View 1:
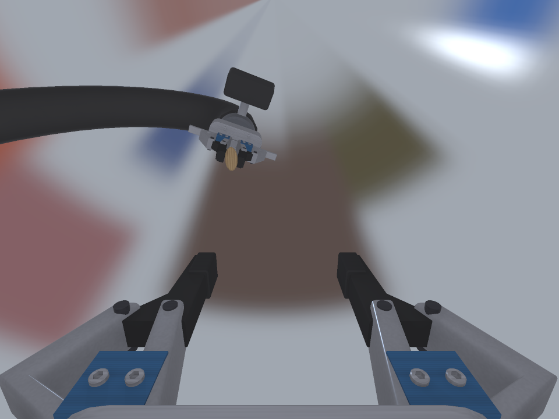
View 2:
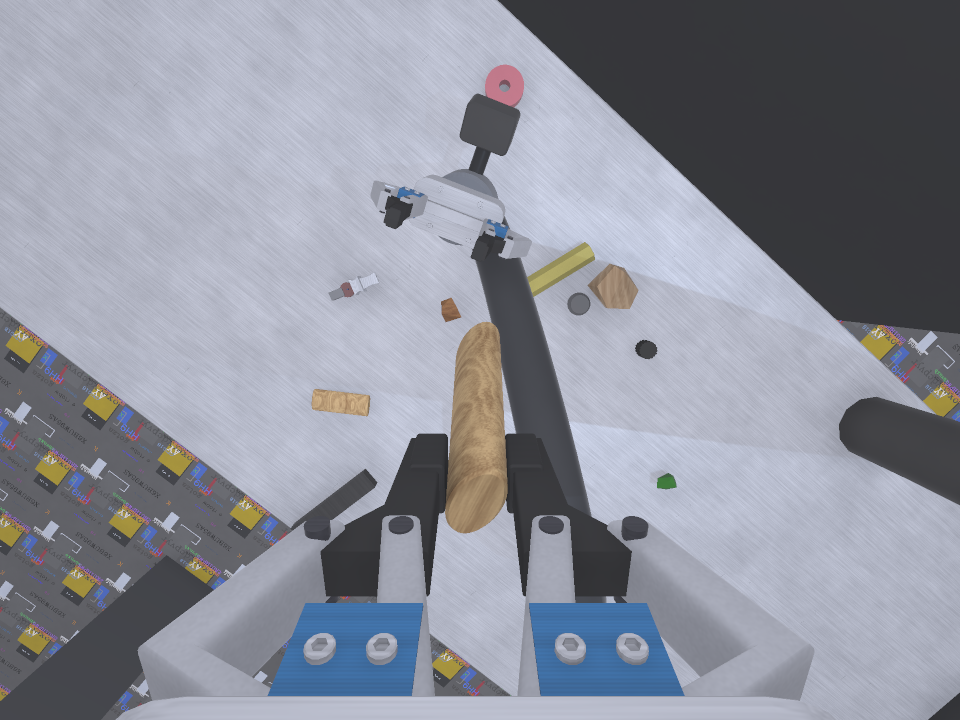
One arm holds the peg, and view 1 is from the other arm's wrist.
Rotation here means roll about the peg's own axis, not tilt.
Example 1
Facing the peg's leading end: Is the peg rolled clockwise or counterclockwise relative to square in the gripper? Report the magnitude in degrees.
counterclockwise, 19 degrees
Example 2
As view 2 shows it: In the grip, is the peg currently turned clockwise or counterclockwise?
clockwise
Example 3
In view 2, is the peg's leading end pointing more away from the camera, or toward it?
away
